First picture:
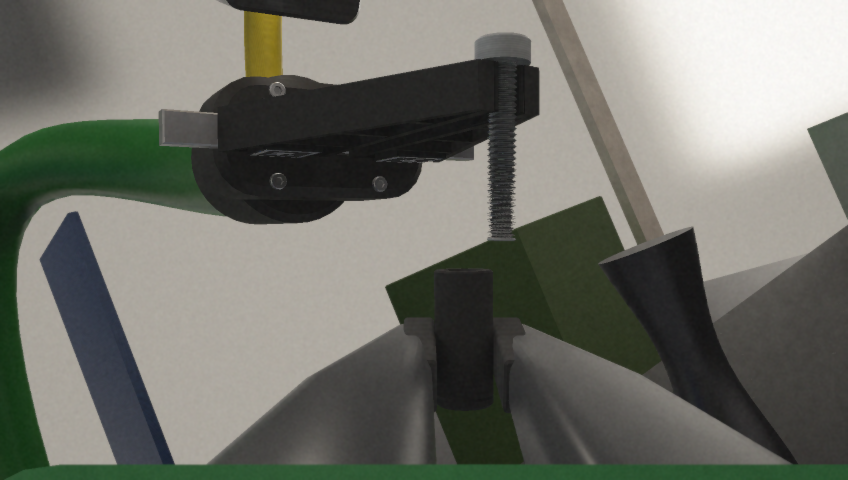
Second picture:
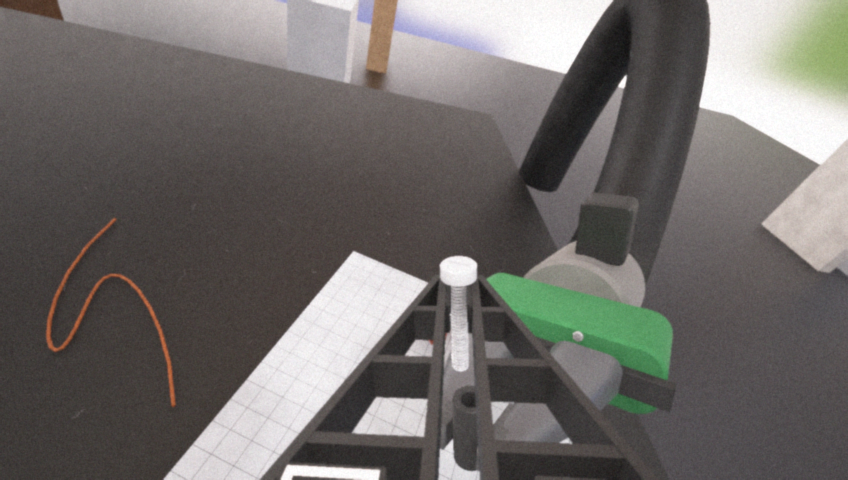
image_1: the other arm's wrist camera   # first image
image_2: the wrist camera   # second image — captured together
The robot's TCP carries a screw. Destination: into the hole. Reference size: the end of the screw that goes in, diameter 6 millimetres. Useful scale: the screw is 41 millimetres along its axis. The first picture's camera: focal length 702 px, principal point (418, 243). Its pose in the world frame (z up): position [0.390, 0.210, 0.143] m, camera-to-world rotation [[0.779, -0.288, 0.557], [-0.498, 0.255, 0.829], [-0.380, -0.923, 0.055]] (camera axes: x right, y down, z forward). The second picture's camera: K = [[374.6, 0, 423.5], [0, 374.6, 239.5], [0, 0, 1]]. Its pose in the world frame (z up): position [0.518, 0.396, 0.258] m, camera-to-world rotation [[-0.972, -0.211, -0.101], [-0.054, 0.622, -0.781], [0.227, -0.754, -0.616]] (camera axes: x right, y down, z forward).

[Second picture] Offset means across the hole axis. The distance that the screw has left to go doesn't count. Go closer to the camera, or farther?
Closer.
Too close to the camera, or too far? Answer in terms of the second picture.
Too far.
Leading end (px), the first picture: (501, 240)
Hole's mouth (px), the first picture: (463, 269)
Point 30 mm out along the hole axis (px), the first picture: (462, 126)
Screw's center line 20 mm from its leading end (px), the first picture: (501, 141)
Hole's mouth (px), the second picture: (470, 398)
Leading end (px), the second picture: (460, 366)
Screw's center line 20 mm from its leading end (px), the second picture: (459, 318)
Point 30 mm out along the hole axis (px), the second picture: (472, 324)
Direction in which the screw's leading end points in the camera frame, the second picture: [0.05, 0.92, 0.39]
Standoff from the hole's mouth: 6.2 mm
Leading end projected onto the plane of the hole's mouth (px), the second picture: (460, 379)
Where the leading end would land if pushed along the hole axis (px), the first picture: (501, 271)
